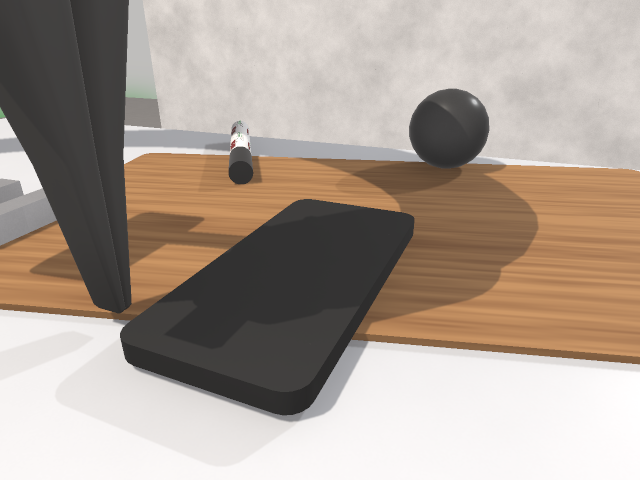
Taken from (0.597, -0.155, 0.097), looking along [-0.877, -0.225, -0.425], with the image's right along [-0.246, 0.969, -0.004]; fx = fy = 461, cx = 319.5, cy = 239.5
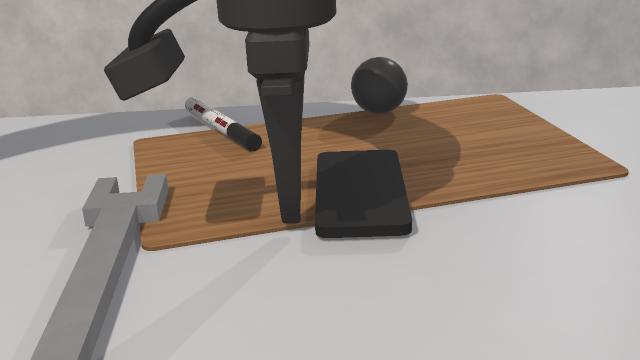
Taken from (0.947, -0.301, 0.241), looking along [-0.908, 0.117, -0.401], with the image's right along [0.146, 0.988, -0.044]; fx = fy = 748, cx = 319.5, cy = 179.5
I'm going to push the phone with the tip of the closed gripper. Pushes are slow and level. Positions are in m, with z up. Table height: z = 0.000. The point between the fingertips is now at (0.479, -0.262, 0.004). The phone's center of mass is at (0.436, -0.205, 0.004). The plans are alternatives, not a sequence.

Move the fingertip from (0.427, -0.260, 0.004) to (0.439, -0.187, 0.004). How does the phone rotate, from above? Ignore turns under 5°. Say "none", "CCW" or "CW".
none

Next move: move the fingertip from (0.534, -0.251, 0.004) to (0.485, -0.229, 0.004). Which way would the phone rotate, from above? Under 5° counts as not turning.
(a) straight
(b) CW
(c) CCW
a

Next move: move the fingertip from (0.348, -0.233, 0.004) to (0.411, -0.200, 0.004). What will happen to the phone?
It slides, and turns clockwise by about 10° (seen from above).

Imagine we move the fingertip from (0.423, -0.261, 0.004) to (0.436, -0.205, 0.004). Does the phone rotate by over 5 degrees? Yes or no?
No

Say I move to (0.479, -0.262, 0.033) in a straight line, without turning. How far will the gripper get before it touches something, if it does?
All the way

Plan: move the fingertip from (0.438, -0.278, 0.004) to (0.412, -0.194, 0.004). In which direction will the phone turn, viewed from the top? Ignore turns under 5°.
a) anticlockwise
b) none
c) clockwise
c

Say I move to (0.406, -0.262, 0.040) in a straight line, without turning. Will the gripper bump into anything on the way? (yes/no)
no

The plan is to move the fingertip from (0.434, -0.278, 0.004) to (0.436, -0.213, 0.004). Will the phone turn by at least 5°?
No.

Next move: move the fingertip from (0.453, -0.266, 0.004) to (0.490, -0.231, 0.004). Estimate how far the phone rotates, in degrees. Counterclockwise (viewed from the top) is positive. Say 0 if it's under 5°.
15

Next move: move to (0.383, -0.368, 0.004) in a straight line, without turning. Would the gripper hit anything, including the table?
Yes.
